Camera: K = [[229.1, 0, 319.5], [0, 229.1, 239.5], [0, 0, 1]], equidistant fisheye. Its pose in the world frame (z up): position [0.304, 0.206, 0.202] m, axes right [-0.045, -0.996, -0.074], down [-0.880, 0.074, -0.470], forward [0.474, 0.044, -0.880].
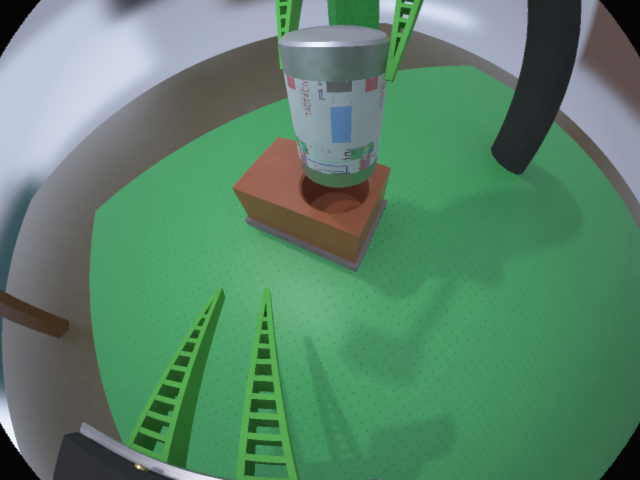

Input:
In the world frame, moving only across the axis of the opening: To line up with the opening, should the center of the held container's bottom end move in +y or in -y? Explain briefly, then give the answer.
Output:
Move right ≈ -3.0 mm, along [-0.07, -1.00, 0.00]
Move away from the camera ≈ -0.3 mm, along [1.00, -0.07, 0.00]
y: -3.0 × -1.0 + -0.3 × -0.07 = 3.0 mm
Answer: +y
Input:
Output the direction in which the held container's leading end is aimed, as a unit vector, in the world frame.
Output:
[0.00, 0.00, -1.00]
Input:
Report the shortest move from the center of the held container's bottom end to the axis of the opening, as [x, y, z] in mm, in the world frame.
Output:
[-0.1, 3.0, 0.0]
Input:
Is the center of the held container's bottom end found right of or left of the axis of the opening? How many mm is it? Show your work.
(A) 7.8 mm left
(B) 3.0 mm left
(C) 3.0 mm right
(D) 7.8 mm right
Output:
Leading end at (338, 161), opening at (335, 183)
Gap along the axis ≈ 24.8 mm
Pushed straight in, it lands at (338, 183)
Its miss has a component of 3.6 px right
Scale that way ≈ 1.2 px/mm
Offset = 3.6 / 1.2 = 3.0 mm
Answer: C
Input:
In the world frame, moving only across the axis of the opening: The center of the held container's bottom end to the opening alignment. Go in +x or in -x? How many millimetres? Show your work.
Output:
Move right ≈ -3.0 mm, along [-0.07, -1.00, 0.00]
Move away from the camera ≈ -0.3 mm, along [1.00, -0.07, 0.00]
x: -3.0 × -0.07 + -0.3 × 1.0 = -0.1 mm
Answer: -x, 0.1 mm
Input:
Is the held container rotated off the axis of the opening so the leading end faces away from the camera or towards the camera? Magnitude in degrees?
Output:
0°
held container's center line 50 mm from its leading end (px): (337, 102)
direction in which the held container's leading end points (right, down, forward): [0.07, 0.47, 0.88]
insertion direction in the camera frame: [0.07, 0.47, 0.88]
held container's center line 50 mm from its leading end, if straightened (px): (337, 102)
